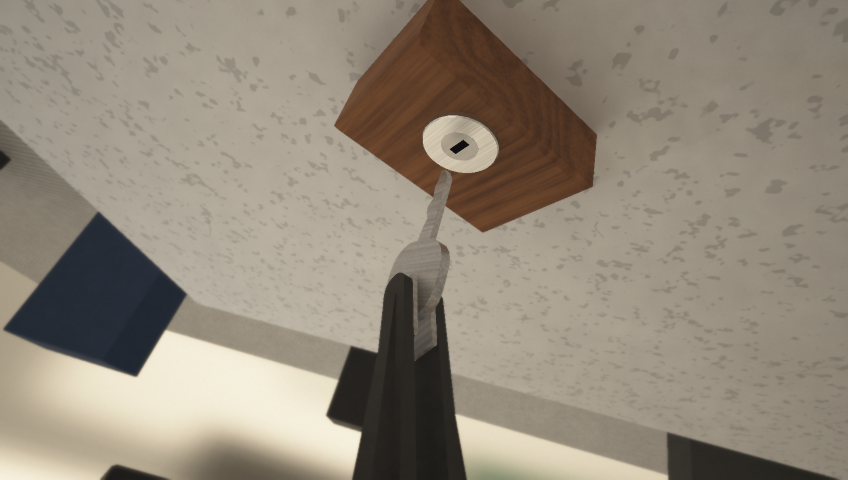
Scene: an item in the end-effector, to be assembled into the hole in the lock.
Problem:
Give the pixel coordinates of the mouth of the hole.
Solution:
[459, 147]
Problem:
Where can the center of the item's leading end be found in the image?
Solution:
[445, 172]
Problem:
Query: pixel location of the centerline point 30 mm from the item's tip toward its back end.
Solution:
[421, 258]
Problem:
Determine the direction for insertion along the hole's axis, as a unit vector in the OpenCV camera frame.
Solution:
[0.27, -0.81, 0.51]
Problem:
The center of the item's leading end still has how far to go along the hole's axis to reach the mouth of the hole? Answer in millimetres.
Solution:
9 mm
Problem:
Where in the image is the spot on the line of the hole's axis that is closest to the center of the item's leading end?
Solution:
[453, 166]
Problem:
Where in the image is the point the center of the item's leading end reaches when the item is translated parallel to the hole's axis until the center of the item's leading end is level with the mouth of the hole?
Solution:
[451, 152]
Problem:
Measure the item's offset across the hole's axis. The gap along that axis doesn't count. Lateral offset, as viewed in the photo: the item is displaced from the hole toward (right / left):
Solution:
Left
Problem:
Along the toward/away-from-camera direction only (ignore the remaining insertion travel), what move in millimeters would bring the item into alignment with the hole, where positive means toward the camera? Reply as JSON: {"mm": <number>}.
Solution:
{"mm": 3}
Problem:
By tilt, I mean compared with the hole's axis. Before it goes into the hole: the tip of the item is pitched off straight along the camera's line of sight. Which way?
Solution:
Toward the lens
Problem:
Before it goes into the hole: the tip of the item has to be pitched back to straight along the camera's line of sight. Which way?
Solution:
Away from the lens
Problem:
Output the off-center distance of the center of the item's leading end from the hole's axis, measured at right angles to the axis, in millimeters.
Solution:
4 mm
